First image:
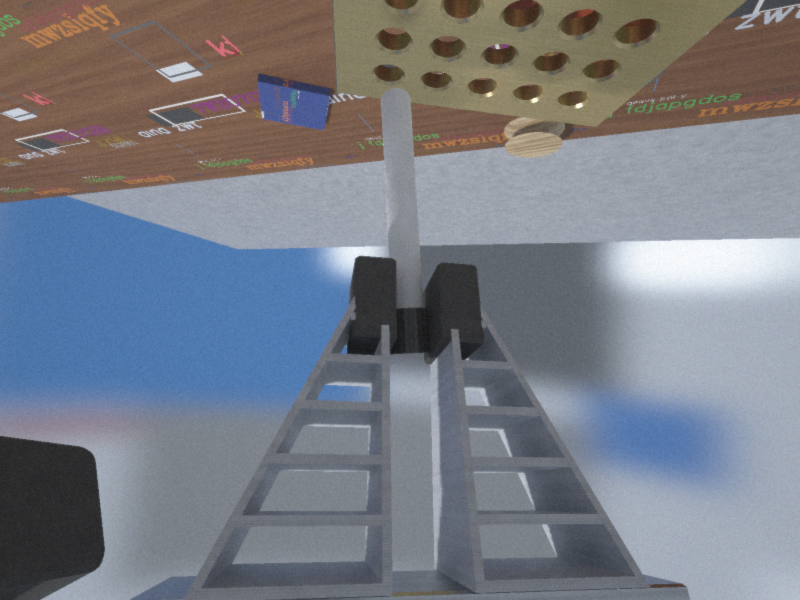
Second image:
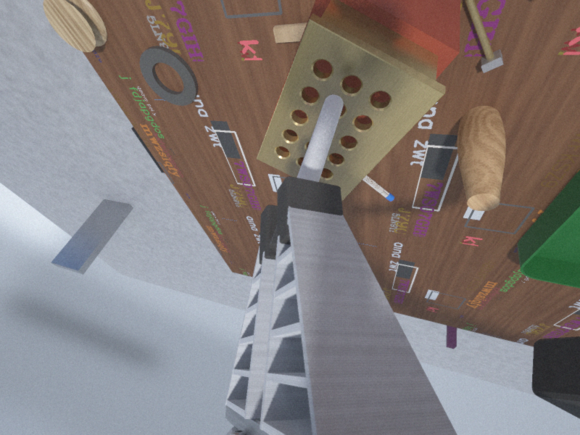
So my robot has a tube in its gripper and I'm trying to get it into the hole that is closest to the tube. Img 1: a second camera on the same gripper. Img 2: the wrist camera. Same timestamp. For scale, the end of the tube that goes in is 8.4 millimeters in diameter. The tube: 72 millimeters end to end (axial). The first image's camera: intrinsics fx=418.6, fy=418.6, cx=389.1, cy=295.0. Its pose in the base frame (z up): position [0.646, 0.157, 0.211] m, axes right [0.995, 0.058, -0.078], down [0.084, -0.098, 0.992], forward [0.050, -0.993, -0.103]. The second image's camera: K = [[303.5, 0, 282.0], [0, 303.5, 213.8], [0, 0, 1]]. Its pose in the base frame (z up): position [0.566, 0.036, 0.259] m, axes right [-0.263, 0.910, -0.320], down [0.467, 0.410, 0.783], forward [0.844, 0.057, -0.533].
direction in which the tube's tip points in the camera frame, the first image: [-0.05, -0.99, 0.14]
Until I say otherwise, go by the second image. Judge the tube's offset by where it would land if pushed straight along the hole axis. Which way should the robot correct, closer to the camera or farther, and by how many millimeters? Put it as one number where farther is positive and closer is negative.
-1 mm
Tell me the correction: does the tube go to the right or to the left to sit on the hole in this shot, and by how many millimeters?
To the right, 5 millimeters
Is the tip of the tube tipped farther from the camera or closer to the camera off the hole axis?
closer
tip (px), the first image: (395,96)
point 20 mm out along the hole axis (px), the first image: (388,110)
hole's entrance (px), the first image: (393,41)
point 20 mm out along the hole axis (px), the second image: (341,112)
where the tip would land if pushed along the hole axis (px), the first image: (398,53)
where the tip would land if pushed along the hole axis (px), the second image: (341,85)
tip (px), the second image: (334,101)
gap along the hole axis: 13 mm
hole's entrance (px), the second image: (351,85)
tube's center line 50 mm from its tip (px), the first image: (405,269)
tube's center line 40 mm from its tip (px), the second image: (309,174)
